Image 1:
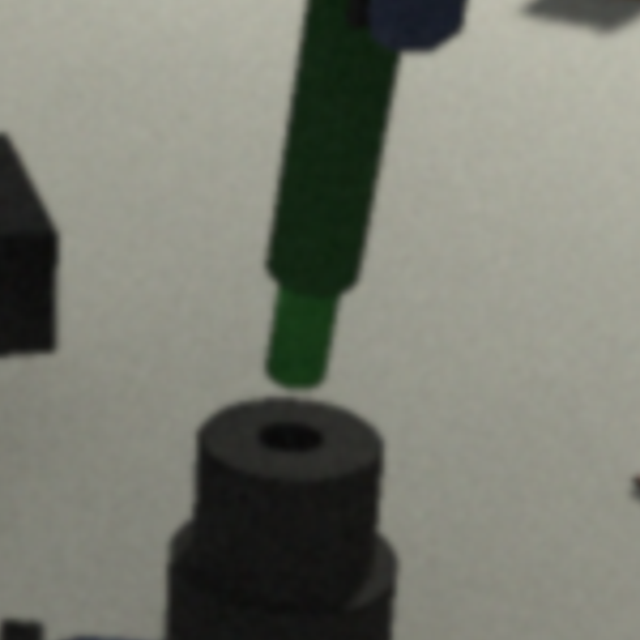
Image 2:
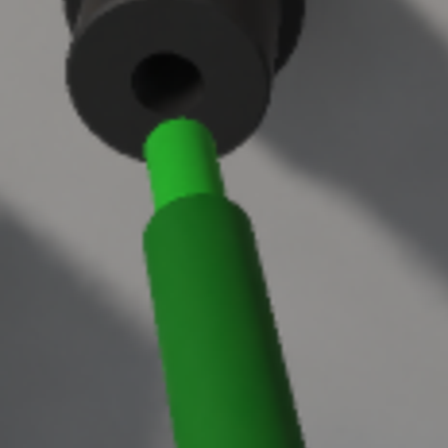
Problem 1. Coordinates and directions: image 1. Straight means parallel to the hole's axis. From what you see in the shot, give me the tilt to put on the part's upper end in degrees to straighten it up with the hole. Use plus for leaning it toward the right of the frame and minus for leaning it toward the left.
-4.4°

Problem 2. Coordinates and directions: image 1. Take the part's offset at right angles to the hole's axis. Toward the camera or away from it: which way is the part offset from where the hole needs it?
Toward

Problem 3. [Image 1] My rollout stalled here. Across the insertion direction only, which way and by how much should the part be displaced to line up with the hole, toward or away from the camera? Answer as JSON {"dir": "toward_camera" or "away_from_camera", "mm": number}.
{"dir": "away_from_camera", "mm": 1.8}

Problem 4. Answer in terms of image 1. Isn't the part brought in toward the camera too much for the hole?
Yes

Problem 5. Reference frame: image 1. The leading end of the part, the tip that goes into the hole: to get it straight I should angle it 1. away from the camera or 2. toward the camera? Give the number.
2
